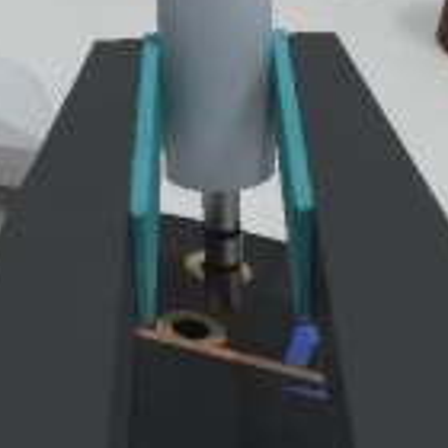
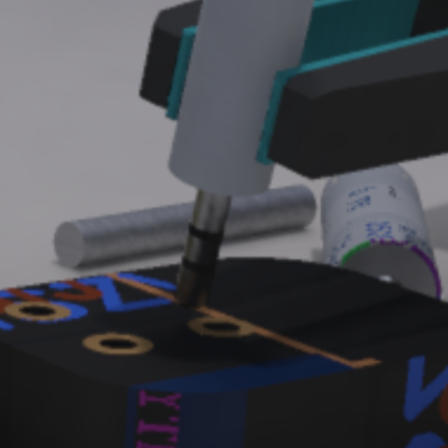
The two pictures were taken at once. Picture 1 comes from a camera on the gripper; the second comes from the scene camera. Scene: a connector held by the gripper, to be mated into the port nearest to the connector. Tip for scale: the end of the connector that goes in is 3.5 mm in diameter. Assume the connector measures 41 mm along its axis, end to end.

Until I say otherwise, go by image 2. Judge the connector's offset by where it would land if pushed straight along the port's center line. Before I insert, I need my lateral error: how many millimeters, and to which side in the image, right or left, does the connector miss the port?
3.3 mm, left
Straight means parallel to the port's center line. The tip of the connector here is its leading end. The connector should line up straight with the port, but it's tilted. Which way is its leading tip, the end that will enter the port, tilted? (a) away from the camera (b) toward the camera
a
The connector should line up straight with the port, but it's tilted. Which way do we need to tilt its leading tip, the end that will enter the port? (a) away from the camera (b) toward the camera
b
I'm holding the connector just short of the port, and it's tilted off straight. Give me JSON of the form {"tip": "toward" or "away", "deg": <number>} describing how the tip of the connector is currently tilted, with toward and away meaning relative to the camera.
{"tip": "away", "deg": 9}
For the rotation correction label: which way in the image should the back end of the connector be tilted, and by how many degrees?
Left, 8°
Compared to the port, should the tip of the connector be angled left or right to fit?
Right.
